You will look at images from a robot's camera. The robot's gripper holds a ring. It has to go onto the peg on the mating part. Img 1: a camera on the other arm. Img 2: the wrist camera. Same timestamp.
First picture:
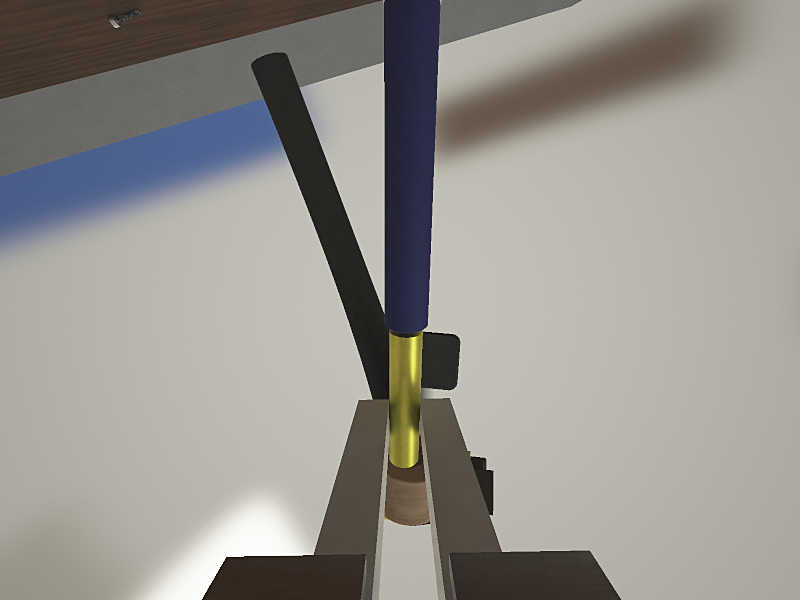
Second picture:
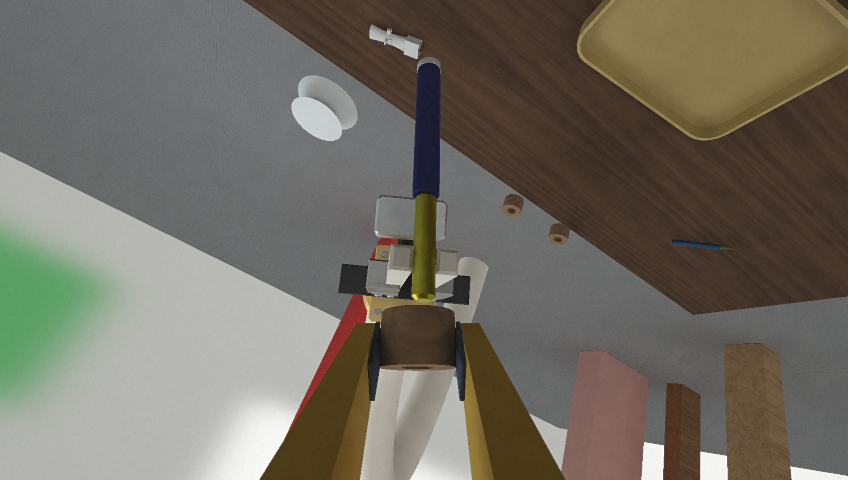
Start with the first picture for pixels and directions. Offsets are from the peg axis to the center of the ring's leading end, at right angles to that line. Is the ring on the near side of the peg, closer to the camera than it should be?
No
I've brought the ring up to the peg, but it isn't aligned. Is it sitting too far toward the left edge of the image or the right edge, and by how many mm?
The right edge, 2.7 mm
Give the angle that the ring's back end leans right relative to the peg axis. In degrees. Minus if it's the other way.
-1
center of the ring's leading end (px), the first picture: (411, 455)
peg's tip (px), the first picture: (403, 461)
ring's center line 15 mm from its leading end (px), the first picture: (409, 489)
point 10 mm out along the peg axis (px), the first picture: (403, 485)
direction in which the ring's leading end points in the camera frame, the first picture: [0.04, -0.95, -0.32]
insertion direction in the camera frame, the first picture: [0.01, -0.94, -0.33]
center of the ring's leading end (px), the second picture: (418, 313)
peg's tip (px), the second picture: (423, 300)
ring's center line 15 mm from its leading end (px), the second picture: (417, 357)
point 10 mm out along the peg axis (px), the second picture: (422, 326)
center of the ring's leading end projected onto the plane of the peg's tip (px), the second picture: (418, 291)
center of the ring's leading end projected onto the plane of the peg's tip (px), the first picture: (412, 437)
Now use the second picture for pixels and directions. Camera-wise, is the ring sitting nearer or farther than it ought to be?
nearer
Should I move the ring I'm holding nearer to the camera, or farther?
I should move it farther.
